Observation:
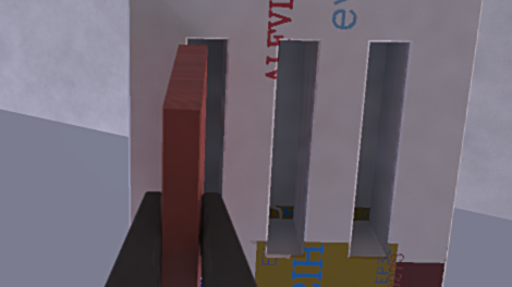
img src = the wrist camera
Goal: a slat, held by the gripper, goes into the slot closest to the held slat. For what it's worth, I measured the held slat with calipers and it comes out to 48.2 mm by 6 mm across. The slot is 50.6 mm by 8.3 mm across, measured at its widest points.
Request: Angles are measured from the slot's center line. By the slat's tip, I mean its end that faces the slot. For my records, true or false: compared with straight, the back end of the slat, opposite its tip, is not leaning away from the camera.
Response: True

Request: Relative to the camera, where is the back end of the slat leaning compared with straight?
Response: Toward the camera

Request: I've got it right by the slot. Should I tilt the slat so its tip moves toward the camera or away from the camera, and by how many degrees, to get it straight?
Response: Tip toward the camera, 2°

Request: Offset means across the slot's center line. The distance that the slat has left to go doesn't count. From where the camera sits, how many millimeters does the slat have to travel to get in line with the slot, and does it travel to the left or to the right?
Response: 3.0 mm, to the right

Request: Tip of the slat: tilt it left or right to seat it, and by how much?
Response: Left by 2°

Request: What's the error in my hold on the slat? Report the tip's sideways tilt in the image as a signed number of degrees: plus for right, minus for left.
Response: 2°
